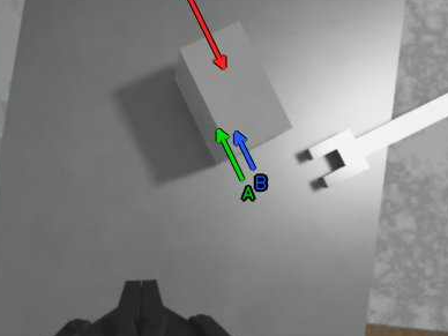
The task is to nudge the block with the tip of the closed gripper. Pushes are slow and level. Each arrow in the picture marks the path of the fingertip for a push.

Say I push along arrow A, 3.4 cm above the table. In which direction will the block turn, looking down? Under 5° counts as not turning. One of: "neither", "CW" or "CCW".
CW

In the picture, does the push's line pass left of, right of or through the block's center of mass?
Left of it

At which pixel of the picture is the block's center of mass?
[227, 100]

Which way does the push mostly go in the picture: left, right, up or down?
up

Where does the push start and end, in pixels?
From [242, 179] to [218, 130]
